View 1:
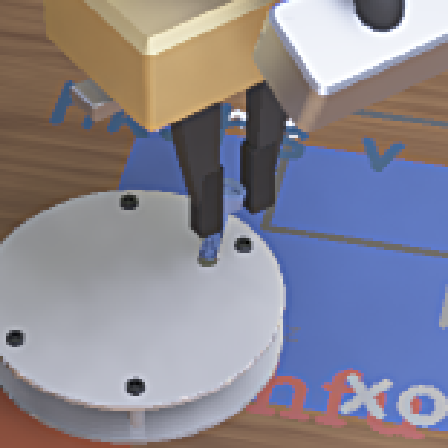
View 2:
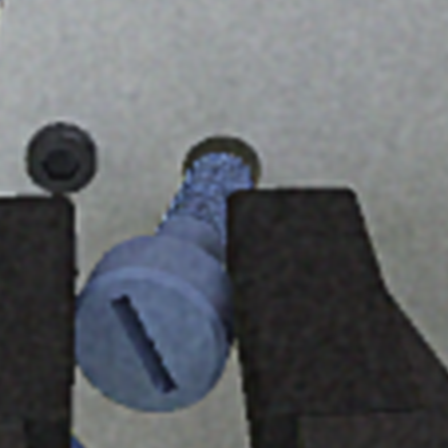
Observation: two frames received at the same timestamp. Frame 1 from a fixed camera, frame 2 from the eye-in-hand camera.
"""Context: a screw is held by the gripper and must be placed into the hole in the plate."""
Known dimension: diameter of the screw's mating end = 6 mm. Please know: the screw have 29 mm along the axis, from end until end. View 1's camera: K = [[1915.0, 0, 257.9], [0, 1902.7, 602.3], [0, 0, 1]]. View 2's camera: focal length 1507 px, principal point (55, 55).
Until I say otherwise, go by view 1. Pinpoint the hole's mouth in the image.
(207, 259)
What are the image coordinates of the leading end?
(207, 254)
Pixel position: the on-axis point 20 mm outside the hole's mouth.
(207, 216)
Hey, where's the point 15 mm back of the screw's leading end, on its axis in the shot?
(218, 220)
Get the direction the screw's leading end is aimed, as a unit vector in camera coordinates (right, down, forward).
[-0.26, 0.63, 0.73]
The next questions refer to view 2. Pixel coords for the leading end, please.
(220, 183)
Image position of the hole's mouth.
(221, 171)
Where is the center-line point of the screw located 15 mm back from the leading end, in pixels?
(185, 257)
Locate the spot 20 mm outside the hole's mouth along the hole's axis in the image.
(239, 291)
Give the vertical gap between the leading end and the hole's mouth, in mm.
2.3
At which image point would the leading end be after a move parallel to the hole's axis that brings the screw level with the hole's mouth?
(218, 171)
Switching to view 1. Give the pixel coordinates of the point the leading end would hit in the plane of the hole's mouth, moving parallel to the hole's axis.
(207, 259)
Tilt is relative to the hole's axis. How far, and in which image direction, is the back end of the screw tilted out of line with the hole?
14° to the right
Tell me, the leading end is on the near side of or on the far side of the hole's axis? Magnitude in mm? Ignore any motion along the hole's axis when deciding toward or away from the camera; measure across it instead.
0.1 mm to the far side
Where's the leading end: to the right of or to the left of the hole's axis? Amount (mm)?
0.2 mm right
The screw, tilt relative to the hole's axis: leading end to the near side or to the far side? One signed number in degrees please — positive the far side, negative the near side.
-4
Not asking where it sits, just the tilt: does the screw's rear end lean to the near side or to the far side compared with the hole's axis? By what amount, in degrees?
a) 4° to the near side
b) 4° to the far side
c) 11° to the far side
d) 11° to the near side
b
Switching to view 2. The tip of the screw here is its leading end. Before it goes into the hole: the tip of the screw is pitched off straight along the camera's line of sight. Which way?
Away from the lens
